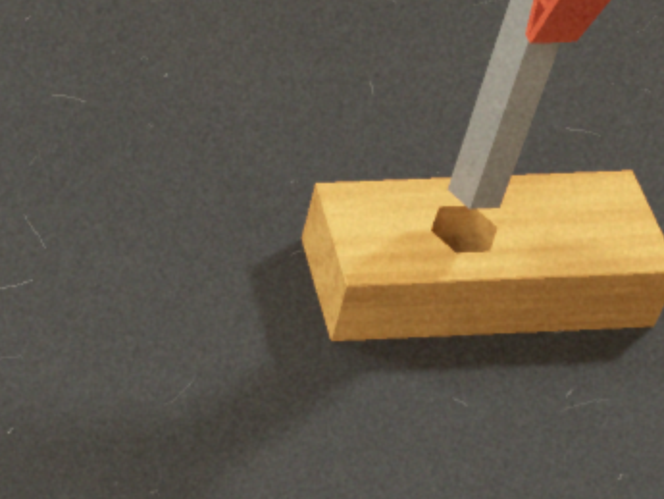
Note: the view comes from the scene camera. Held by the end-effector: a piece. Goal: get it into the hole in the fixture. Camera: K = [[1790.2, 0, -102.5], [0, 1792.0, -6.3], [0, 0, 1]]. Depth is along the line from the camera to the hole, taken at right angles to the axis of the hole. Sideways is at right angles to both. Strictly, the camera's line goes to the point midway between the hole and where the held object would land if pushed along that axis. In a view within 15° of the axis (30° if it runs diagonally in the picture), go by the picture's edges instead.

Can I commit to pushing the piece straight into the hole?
Yes. It's lined up and straight, so guide it straight in.
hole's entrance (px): (464, 228)
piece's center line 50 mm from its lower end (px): (515, 78)
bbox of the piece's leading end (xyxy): [448, 168, 505, 209]
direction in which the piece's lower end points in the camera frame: [-0.01, 0.73, 0.68]
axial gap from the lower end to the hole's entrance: 19.9 mm
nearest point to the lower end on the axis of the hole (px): (478, 188)
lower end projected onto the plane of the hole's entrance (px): (463, 228)
